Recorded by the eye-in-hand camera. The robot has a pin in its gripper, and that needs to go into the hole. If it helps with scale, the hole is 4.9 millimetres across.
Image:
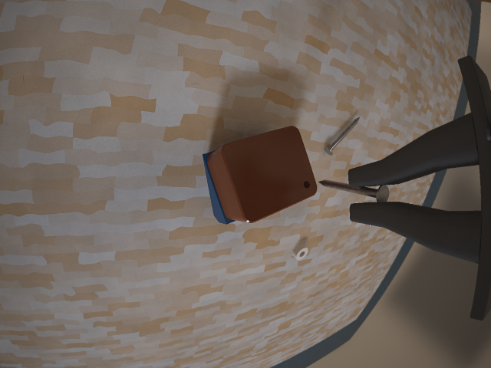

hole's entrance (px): [306, 184]
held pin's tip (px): [318, 181]
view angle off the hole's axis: 36.4°
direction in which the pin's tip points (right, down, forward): [-0.38, -0.13, 0.91]
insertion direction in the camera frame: [-0.38, 0.07, 0.92]
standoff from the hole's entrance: 4.3 mm
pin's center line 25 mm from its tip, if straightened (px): [346, 178]
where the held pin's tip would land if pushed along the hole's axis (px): [314, 182]
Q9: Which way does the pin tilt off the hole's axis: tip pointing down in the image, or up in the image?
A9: up
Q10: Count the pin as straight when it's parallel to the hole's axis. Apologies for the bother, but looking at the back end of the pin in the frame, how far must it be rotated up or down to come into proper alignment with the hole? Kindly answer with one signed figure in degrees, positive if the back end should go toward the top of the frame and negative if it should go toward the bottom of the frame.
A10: +11.2°
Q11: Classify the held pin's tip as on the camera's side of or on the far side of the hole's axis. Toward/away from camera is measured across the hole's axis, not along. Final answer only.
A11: far side
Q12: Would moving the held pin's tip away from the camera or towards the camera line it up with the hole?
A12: towards
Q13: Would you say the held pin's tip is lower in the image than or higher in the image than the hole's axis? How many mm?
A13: 0.8 mm higher
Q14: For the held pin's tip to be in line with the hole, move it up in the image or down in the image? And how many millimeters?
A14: 0.8 mm down
